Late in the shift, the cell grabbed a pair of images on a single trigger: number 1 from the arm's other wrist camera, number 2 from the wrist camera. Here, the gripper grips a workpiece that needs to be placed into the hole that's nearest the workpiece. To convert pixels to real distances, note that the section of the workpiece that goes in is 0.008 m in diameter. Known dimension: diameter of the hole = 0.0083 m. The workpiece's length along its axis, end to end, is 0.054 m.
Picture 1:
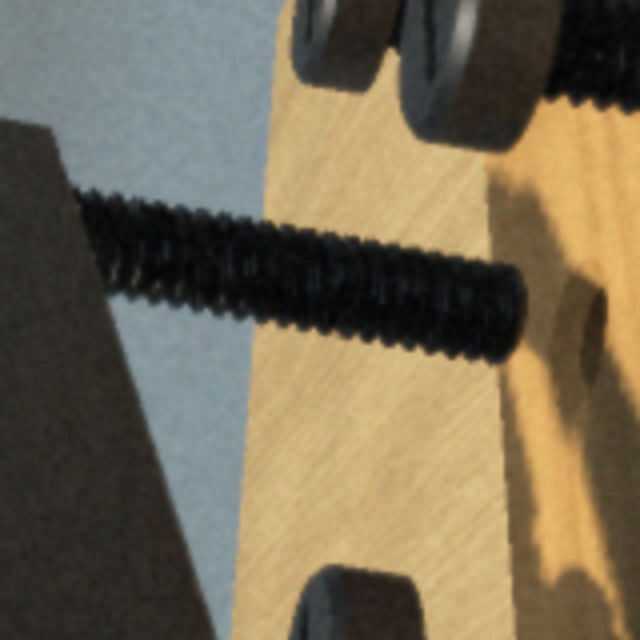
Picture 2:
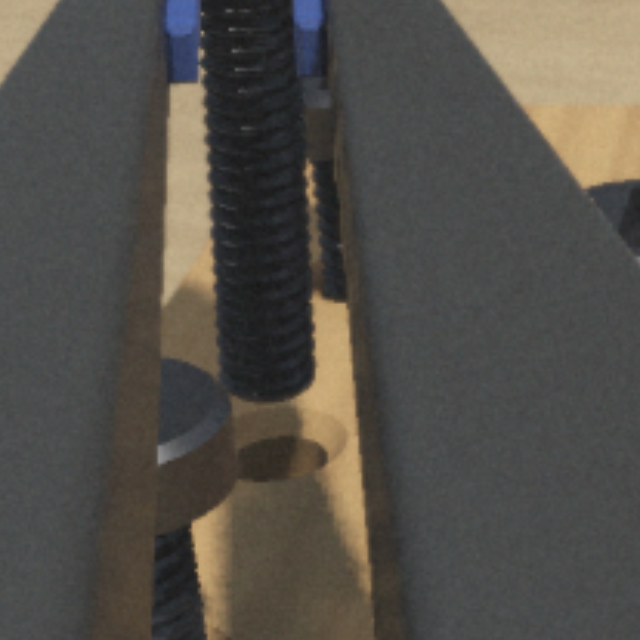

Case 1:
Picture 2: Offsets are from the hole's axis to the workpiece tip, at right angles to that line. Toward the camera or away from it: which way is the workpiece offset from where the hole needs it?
Away

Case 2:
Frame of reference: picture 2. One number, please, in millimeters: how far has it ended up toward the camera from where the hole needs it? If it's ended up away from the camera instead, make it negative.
-1.0 mm

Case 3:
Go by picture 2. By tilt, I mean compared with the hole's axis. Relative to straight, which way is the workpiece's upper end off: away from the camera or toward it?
Its upper end is off toward the camera.

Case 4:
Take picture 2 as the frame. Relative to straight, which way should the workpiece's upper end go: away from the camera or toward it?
Its upper end should go away from the camera.

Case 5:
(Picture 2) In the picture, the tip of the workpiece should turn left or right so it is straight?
right

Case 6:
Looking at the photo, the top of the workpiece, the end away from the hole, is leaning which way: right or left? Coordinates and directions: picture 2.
right

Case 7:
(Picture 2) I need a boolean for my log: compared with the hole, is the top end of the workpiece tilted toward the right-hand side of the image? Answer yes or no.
yes
